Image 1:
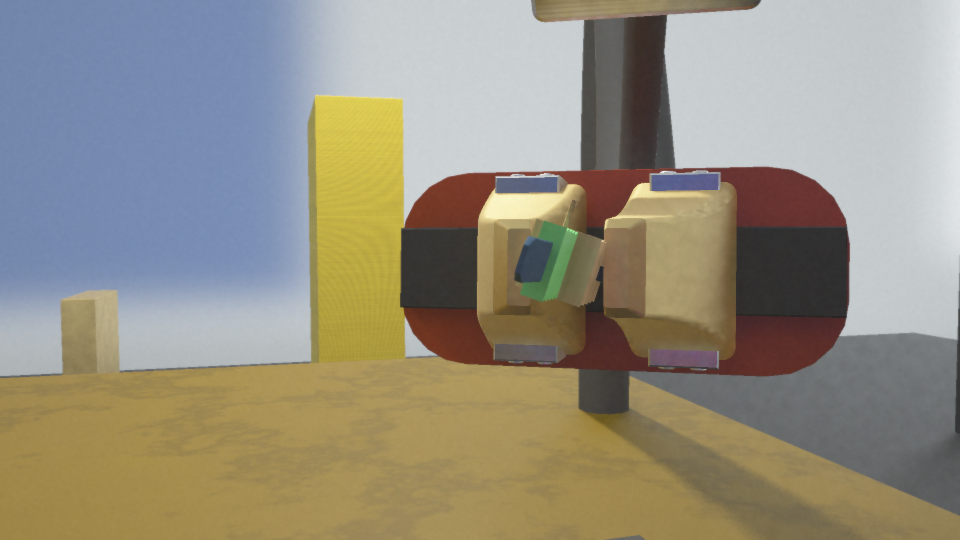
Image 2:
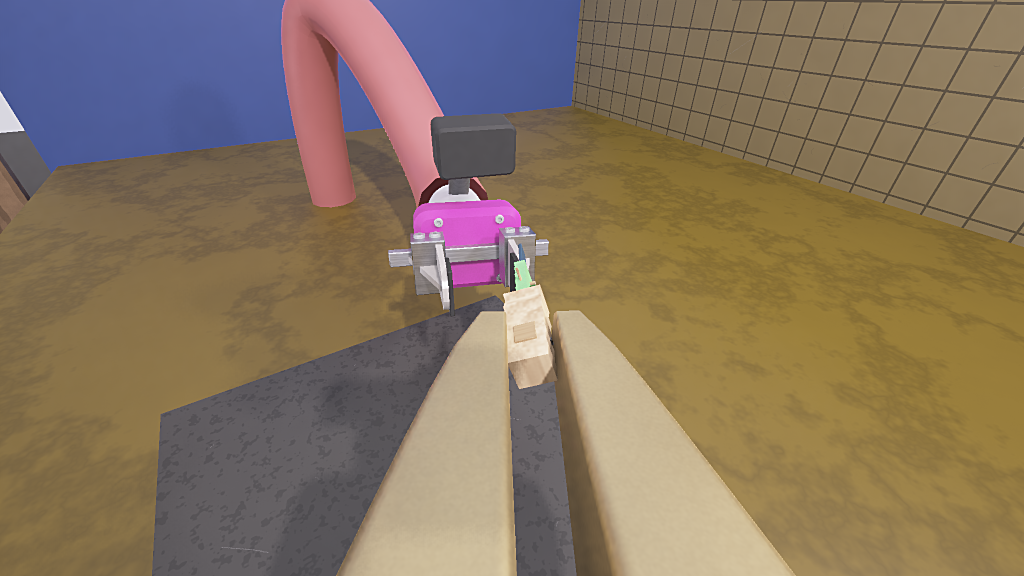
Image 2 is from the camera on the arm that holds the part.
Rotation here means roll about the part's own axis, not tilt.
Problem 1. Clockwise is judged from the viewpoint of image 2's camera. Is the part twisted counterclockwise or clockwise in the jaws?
counterclockwise
